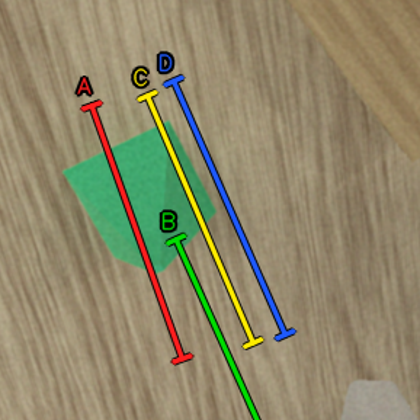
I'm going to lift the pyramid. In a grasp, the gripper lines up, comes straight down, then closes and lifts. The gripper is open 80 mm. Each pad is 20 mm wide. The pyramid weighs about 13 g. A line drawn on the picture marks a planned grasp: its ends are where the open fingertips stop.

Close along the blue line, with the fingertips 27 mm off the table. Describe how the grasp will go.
The fingers miss it, and close on air.
